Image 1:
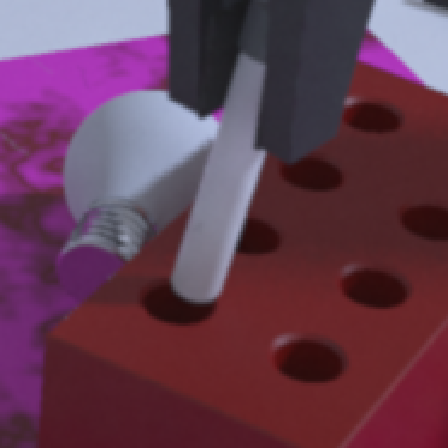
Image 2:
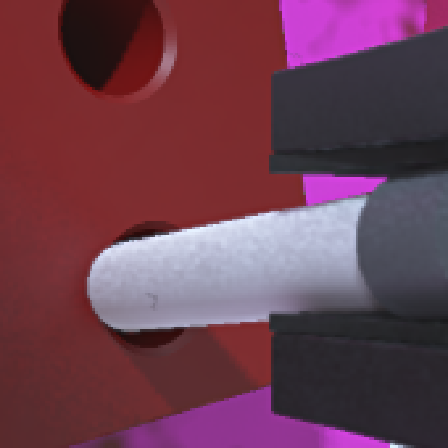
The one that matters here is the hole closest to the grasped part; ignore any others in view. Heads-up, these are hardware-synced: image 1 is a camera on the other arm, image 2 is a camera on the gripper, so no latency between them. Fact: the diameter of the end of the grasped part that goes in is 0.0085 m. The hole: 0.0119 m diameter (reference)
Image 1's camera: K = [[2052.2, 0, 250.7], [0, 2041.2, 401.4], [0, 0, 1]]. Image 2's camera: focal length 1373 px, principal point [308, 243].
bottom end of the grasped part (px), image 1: [194, 288]
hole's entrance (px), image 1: [177, 301]
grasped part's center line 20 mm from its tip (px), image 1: [225, 192]
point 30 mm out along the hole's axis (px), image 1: [196, 153]
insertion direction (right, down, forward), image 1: [-0.12, 0.76, 0.64]
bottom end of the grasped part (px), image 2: [124, 287]
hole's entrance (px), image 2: [156, 288]
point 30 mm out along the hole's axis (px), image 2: [358, 298]
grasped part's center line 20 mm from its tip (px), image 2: [224, 273]
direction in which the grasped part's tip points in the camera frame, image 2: [-0.54, 0.09, 0.84]
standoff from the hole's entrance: 0.7 mm
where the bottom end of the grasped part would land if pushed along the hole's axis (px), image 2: [120, 287]
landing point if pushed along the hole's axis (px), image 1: [194, 291]
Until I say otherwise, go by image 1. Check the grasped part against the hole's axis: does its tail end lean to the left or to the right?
right
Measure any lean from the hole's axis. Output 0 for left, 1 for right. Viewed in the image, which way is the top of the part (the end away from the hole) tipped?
1
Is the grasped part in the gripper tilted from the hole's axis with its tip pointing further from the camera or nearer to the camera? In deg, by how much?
3° nearer
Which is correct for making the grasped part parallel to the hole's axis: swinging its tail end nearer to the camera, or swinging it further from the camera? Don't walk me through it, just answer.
nearer
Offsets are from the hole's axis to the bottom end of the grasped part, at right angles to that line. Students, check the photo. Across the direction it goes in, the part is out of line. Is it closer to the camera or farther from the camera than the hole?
Farther
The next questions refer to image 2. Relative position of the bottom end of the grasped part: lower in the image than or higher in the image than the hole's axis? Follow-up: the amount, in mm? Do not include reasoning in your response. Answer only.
0.0 mm
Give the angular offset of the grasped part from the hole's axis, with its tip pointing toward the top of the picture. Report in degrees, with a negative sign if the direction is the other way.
-5
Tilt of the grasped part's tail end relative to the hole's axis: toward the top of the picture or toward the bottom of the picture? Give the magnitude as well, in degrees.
5° up
